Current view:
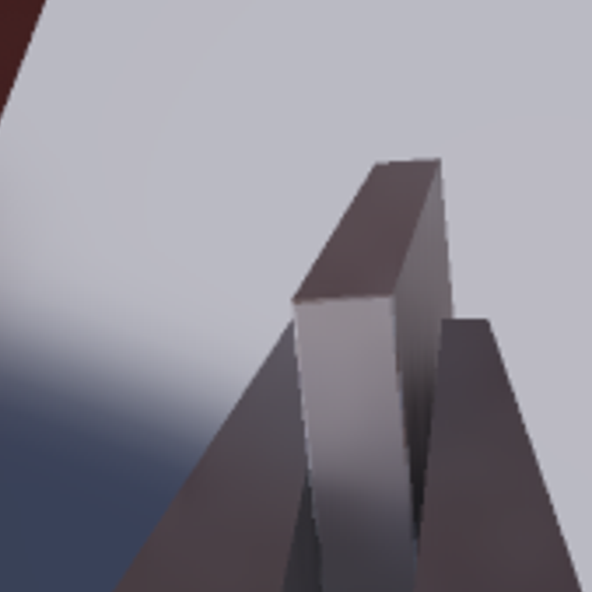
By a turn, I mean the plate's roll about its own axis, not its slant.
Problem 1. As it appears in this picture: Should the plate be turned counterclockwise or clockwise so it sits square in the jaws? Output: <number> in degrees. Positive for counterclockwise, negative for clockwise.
-4
